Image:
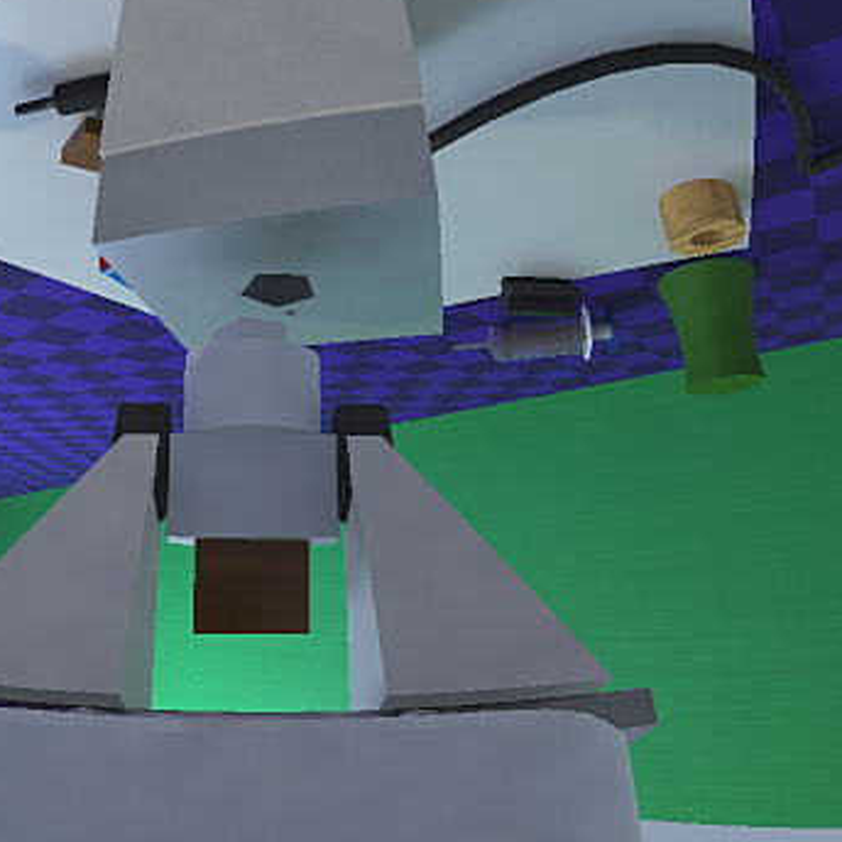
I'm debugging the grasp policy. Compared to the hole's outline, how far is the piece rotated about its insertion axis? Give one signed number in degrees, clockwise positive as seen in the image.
16.4°
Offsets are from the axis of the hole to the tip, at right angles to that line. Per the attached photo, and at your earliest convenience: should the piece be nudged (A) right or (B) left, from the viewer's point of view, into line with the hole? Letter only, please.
A
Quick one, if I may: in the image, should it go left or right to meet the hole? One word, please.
right
